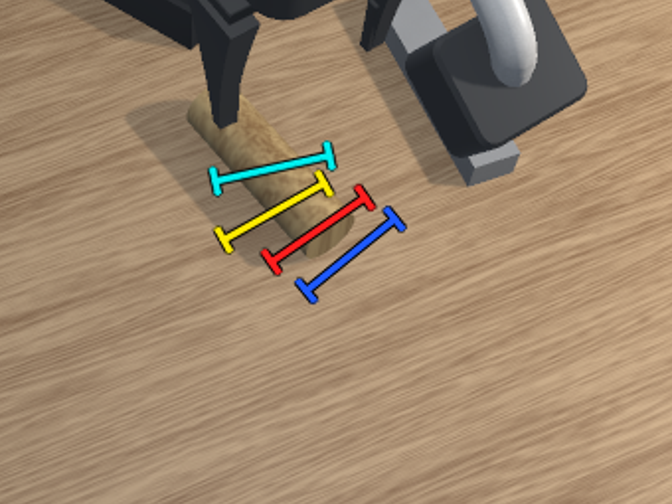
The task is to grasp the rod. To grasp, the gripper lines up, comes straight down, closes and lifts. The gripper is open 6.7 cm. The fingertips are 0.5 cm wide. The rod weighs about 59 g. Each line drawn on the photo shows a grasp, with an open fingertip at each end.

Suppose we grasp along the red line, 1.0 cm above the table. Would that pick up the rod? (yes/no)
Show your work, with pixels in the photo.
Open fingertips: (271, 262) and (364, 197)
Way in: clear.
The fingers overlap it by 2.4 cm from their tips.
Width at the pads: 3.3 cm
Once gripped, the pads press on it head-on.
Weight: about 59 g
Center of mass: (268, 167), 4.5 cm horizontally from the middle of where it's gripped
The pads can hold that.
Answer: yes
